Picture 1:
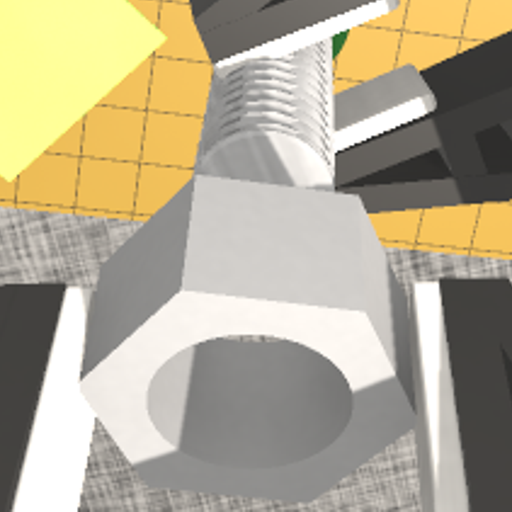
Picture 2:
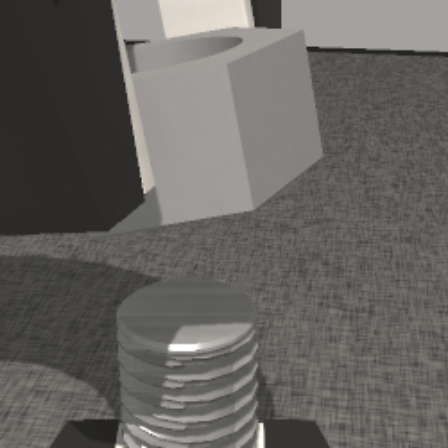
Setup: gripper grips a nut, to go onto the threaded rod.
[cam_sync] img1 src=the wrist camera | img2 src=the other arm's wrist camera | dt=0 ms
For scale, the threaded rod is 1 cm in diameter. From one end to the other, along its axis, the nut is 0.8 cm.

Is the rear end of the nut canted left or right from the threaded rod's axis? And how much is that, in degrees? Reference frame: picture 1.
1 deg right

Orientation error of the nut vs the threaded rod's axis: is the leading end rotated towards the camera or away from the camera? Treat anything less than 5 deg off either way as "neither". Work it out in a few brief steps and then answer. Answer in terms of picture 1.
If it were straight, the nut would be seen about 37° from end-on
It's seen about 48° from end-on
Its rear end leans 48 - 37 = 11° away from the camera, so its leading end points towards the camera
Final answer: Towards
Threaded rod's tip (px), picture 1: [263, 194]
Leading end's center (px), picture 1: [256, 280]
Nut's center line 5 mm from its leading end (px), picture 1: [252, 350]
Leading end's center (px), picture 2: [182, 184]
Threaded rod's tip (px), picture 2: [186, 308]
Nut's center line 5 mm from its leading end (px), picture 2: [167, 110]
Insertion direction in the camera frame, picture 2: [0.00, 0.94, 0.33]
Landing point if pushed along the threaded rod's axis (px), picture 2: [185, 308]
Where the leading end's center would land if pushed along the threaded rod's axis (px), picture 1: [263, 195]

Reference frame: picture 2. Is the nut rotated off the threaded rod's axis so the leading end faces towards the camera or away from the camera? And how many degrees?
4 deg towards

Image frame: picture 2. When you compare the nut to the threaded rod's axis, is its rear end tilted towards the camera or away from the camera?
Away
